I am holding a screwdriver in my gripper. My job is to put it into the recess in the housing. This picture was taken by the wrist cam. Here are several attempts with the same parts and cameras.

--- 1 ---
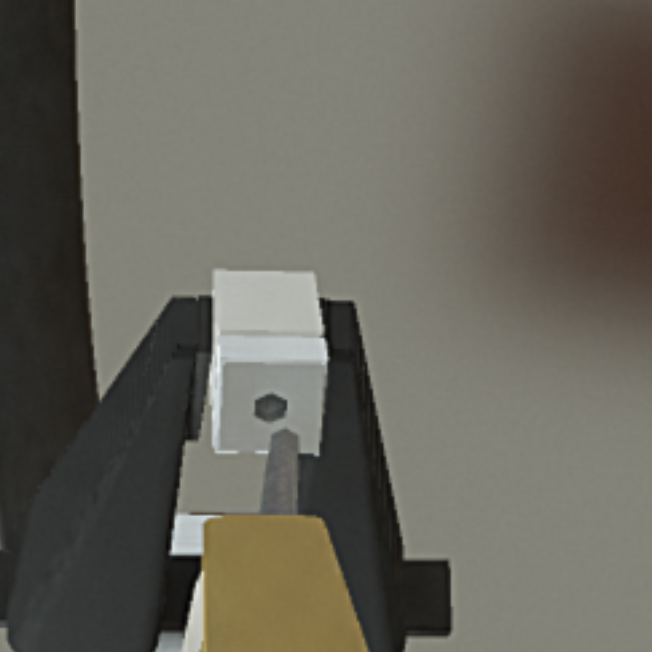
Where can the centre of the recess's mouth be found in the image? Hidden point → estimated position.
(270, 408)
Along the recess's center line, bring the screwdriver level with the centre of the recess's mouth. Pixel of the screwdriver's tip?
(280, 407)
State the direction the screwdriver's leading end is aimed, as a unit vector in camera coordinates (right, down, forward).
[0.10, -0.30, 0.95]

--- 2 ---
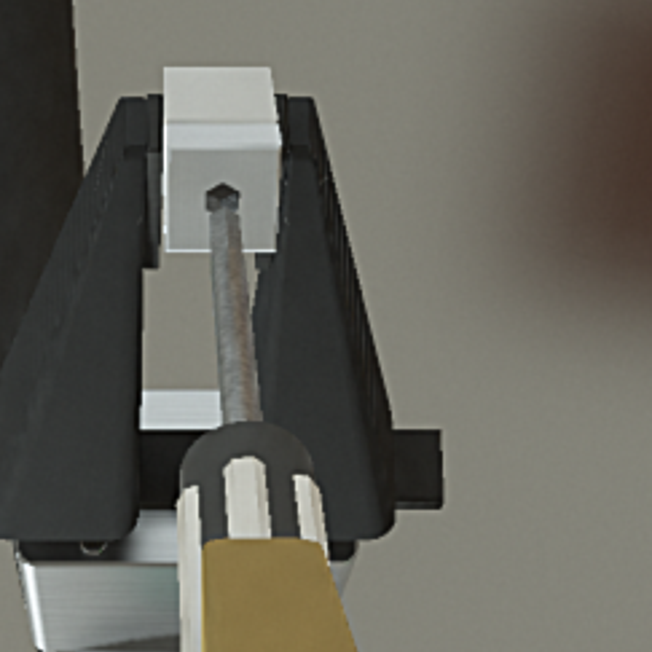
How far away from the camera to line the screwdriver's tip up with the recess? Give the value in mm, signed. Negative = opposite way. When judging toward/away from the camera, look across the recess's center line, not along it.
0.0
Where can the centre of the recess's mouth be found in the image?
(222, 200)
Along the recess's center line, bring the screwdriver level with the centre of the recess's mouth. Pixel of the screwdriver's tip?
(222, 200)
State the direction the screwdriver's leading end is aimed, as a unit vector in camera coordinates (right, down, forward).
[0.00, -0.59, 0.81]

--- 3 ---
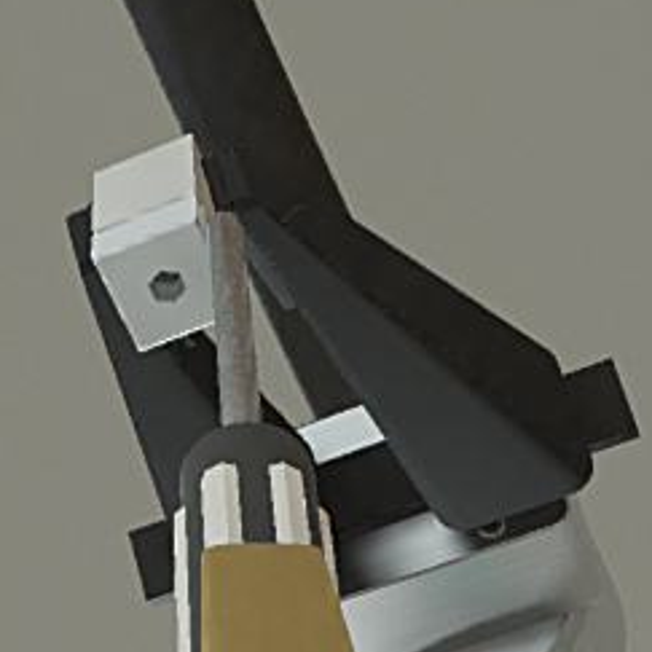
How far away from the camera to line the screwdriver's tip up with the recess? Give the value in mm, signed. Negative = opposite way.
7.6
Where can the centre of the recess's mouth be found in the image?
(167, 286)
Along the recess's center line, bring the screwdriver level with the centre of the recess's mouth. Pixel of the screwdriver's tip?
(225, 223)
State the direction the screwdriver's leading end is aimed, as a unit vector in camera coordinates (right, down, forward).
[0.00, -0.59, 0.81]
